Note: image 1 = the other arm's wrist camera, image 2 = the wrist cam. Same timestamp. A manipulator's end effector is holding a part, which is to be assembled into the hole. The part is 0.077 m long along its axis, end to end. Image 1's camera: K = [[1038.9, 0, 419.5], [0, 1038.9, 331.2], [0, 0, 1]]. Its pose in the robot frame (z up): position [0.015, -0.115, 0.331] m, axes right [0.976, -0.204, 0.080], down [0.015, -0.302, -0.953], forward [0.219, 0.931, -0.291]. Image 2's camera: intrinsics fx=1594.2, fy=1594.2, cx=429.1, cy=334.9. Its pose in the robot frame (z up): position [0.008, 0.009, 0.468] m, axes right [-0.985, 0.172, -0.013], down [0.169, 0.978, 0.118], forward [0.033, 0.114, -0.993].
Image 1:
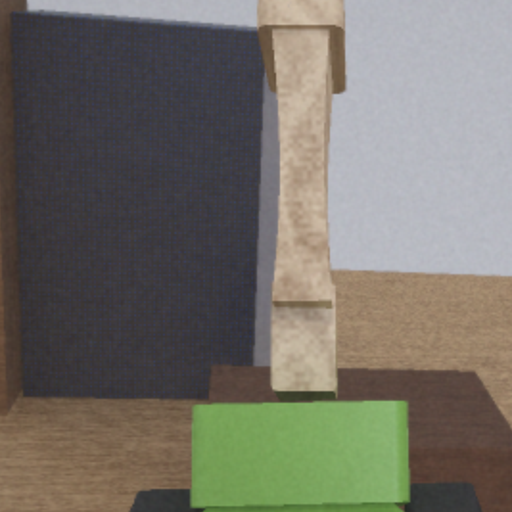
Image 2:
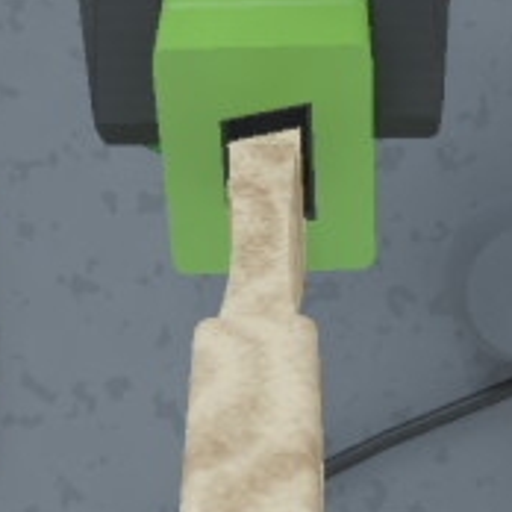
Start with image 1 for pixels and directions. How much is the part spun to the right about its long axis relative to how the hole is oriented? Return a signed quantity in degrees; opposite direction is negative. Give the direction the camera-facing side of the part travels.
0

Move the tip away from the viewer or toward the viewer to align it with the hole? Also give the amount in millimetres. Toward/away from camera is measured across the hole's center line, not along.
0 mm
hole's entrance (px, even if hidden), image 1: (306, 416)
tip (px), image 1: (306, 396)
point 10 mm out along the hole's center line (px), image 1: (306, 338)
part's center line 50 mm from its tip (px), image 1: (304, 30)
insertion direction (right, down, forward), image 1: [0.03, 0.98, -0.18]
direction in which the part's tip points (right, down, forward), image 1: [0.03, 0.98, -0.18]
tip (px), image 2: (268, 174)
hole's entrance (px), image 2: (268, 164)
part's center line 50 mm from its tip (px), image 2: (260, 444)
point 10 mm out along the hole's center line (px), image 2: (267, 207)
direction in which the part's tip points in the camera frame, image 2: [-0.07, -0.57, 0.82]
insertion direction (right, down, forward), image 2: [-0.07, -0.57, 0.82]
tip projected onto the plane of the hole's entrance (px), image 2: (268, 164)
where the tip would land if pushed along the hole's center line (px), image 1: (306, 416)

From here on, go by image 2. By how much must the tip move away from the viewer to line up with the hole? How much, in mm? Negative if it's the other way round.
0
